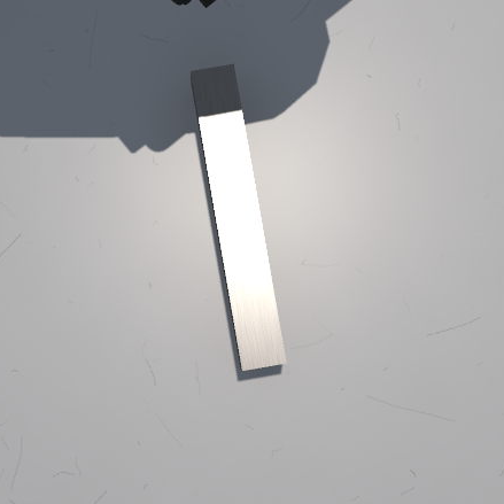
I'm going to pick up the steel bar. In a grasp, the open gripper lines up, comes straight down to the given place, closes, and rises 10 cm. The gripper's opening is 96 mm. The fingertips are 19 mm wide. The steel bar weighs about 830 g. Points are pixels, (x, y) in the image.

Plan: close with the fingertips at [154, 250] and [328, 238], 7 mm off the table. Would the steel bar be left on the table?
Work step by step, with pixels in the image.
Way in: clear.
The fingers overlap it by 20 mm from their tips.
Width at the pads: 25 mm
Once gripped, the pads press on it about 5° from head-on.
Weight: about 830 g
Center of mass: [237, 218], 14 mm horizontally from the middle of where it's gripped
The pads can hold that.
Answer: No.
